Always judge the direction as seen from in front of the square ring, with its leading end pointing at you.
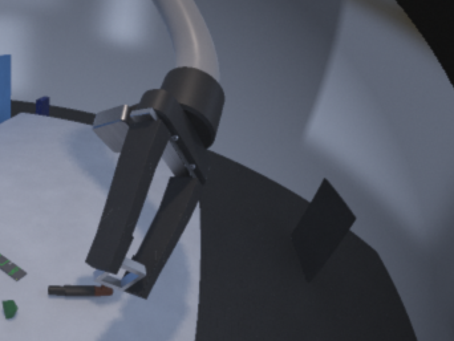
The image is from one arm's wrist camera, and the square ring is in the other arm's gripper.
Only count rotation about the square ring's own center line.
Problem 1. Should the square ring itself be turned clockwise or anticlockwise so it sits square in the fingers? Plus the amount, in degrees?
clockwise, 18°
